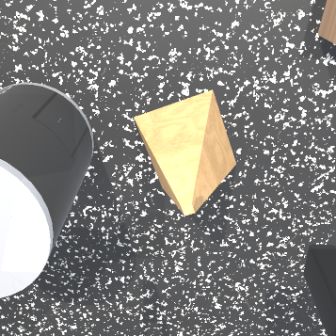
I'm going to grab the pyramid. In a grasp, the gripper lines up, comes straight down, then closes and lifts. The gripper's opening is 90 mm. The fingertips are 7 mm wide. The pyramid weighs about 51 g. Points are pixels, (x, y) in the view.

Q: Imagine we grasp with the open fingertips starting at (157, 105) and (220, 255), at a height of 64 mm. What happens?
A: It's held firmly, and lifts cleanly.
